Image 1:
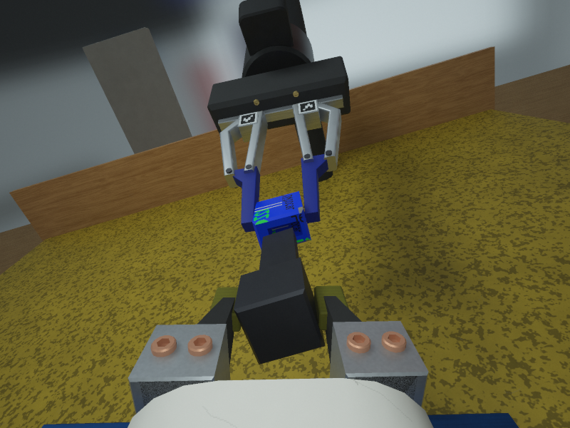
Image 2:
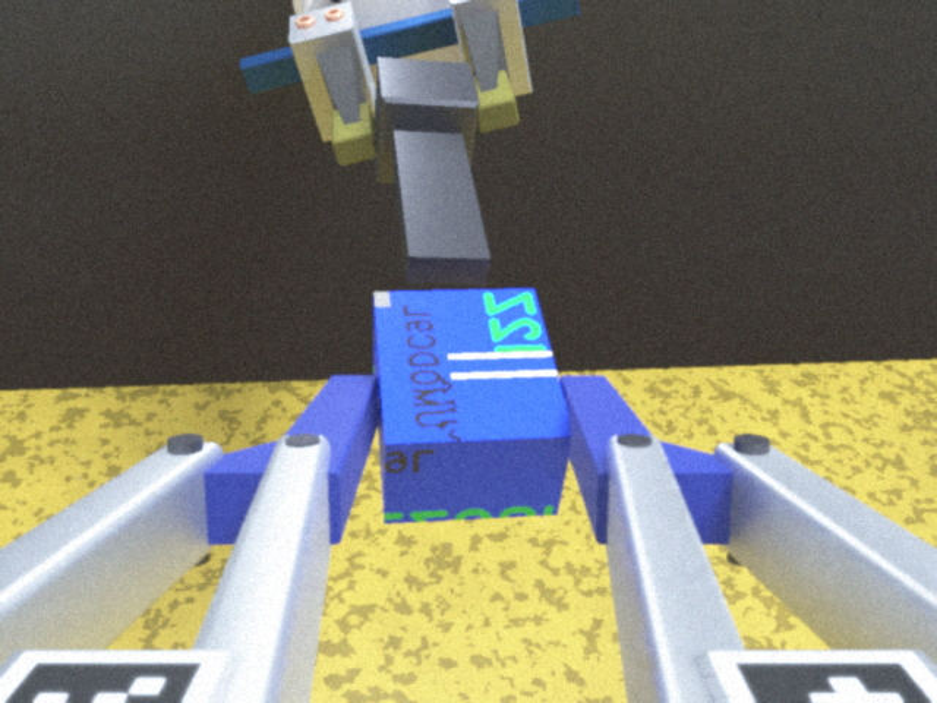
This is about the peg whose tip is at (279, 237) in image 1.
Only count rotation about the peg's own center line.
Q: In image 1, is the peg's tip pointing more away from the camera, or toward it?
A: away
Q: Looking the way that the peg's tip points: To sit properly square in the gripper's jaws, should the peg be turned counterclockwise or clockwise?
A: clockwise
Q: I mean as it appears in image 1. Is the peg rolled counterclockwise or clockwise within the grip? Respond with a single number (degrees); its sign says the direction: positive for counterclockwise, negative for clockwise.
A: 18
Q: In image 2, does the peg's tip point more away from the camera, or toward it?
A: toward
